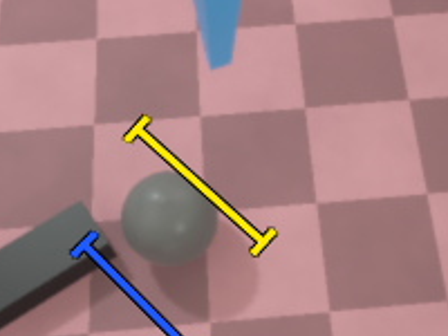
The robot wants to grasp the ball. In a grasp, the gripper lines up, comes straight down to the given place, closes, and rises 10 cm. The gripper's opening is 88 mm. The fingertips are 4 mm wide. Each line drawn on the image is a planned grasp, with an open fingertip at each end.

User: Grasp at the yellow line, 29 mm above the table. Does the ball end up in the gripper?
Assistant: No
